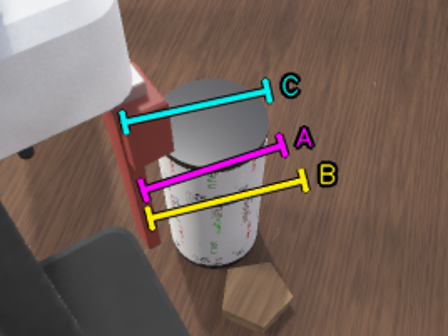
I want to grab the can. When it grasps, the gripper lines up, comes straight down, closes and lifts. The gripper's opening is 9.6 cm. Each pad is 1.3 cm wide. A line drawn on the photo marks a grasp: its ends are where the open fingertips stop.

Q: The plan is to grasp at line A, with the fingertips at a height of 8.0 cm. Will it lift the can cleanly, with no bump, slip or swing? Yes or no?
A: Yes
